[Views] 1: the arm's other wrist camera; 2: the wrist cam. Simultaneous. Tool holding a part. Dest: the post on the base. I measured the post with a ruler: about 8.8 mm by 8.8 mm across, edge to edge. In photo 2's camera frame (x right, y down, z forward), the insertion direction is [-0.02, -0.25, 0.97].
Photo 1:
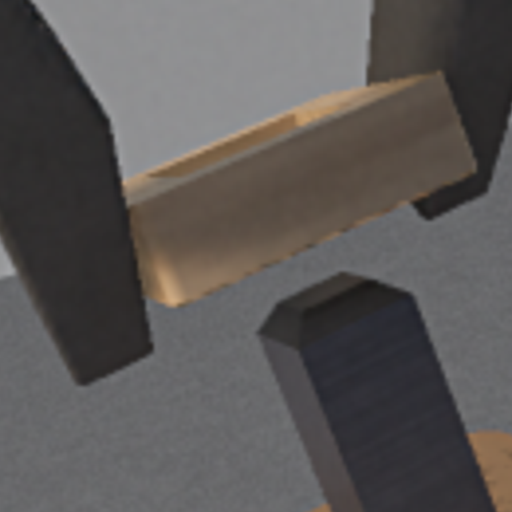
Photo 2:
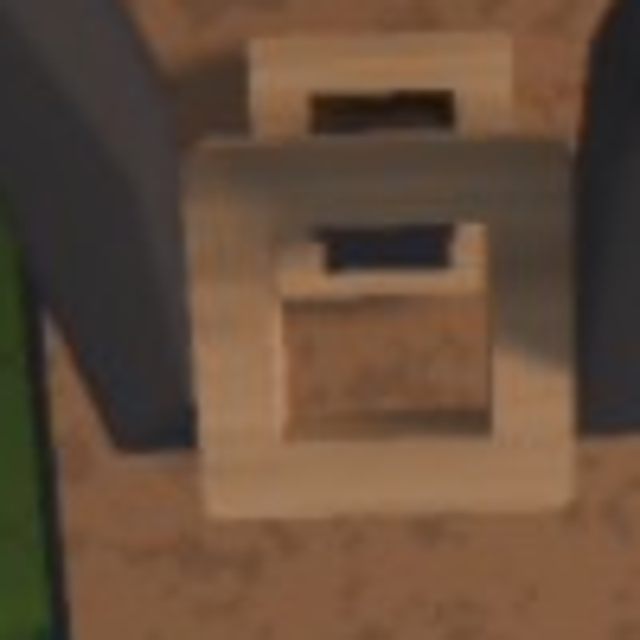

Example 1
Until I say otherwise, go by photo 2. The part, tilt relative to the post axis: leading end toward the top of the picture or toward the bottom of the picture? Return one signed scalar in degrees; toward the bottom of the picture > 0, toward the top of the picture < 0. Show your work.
Leading end at [383, 311]
10 mm back along its center line: [382, 347]
If it were straight, that would be at [384, 342]
The difference has a component of 4.7 px toward the bottom of the picture
At about 16.99 px/mm, that's 4.7 / 16.99 = 0.3 mm
Its rear end leans asin(0.3 / 10) = 2° that way, so its leading end points toward the top of the picture
=> -2
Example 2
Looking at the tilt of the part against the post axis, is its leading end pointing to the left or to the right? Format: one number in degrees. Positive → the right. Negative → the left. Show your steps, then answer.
Leading end at [383, 311]
10 mm back along its center line: [382, 347]
If it were straight, that would be at [384, 342]
The difference has a component of 1.8 px to the left
At about 17.31 px/mm, that's 1.8 / 17.31 = 0.1 mm
Its rear end leans asin(0.1 / 10) = 1° that way, so its leading end points to the right
=> 1
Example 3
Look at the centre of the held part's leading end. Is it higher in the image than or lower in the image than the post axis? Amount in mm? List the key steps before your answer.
Leading end at [383, 311], post at [386, 209]
Gap along the axis ≈ 3.8 mm
Pushed straight on, it lands at [382, 301]
Its miss has a component of 91.7 px toward the bottom of the picture
Scale that way ≈ 15.03 px/mm
Offset = 91.7 / 15.03 = 6.1 mm
=> lower, 6.1 mm
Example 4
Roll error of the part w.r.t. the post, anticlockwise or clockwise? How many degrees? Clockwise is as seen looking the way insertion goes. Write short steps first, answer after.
Across its leading end, its midline runs from [206, 317] to [559, 306]
Matched to the post, that would run from [206, 316] to [559, 306]
So it's rolled about 0°
=> 0°
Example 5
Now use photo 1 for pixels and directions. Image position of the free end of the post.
[322, 290]
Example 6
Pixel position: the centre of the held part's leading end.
[279, 232]
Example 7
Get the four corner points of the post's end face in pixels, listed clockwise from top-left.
[277, 302], [341, 271], [370, 277], [302, 310]
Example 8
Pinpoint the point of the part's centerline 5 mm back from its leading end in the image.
[253, 167]
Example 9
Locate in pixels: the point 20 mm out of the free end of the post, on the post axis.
[211, 11]
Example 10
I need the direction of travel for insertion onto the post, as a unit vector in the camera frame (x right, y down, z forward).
[0.37, 0.91, 0.21]
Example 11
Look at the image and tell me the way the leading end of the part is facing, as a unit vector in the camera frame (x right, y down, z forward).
[0.37, 0.91, 0.18]
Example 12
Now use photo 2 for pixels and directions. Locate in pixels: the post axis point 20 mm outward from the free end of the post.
[389, 251]
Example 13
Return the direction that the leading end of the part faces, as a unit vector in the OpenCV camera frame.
[-0.01, -0.28, 0.96]
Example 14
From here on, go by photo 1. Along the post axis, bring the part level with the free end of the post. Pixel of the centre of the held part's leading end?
[298, 279]
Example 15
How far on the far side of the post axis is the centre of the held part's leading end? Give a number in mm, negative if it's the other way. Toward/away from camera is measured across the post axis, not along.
6.0
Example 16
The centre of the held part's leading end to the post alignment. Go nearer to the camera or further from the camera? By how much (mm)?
nearer, 6.0 mm
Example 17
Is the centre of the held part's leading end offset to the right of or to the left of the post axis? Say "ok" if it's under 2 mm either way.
ok
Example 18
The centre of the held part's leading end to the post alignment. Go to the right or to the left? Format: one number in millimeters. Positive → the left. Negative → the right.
-1.3
